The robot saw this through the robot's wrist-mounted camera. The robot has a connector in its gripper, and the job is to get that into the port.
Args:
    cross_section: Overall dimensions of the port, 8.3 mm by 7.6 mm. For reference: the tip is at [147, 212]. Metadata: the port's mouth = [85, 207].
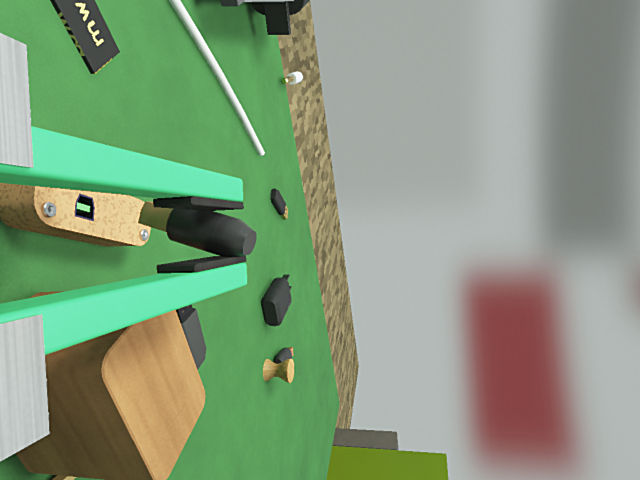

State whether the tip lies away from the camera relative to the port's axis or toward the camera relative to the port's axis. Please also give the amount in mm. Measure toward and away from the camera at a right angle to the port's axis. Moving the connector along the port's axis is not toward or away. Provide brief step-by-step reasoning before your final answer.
Tip at [147, 212], port at [85, 207]
Gap along the axis ≈ 36.0 mm
Pushed straight in, it lands at [54, 217]
Its miss has a component of 31.5 px toward the camera
Scale that way ≈ 2.15 px/mm
Offset = 31.5 / 2.15 = 14.7 mm
Answer: toward, 14.7 mm
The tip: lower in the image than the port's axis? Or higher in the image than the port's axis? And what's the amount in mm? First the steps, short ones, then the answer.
Tip at [147, 212], port at [85, 207]
Gap along the axis ≈ 36.0 mm
Pushed straight in, it lands at [54, 217]
Its miss has a component of 8.6 px down in the image
Scale that way ≈ 2.8 px/mm
Offset = 8.6 / 2.8 = 3.1 mm
Answer: lower, 3.1 mm
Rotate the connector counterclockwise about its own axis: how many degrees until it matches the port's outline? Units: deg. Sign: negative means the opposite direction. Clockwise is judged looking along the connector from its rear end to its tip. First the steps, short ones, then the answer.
Across its tip, its midline runs from [145, 223] to [150, 201]
Matched to the port, that would run from [143, 222] to [151, 201]
So it's rolled about 11° counterclockwise
Answer: -11
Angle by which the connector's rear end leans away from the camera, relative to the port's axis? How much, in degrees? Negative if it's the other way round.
-3
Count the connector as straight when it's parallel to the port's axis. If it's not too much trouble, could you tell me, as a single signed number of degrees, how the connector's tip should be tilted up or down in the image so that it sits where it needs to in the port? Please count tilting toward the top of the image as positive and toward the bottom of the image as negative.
-18°
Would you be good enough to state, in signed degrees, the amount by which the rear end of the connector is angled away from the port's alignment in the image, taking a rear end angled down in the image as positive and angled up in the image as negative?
+18°
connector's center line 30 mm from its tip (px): [229, 237]
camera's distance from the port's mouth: 18.8 cm
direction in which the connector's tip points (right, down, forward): [-0.94, -0.27, 0.22]
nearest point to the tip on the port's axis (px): [171, 201]
